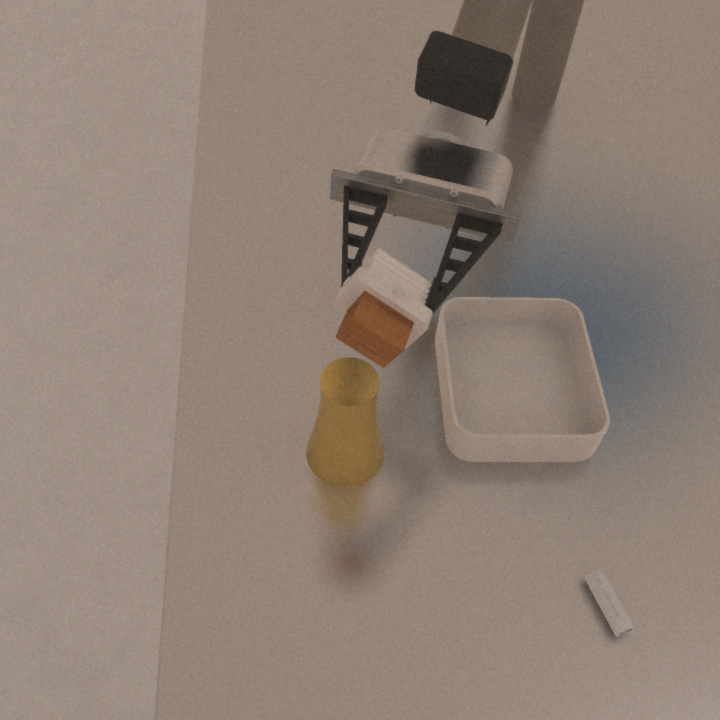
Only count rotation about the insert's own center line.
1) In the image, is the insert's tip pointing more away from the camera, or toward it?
Toward
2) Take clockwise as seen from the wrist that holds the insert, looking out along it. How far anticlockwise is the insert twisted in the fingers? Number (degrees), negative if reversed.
+26
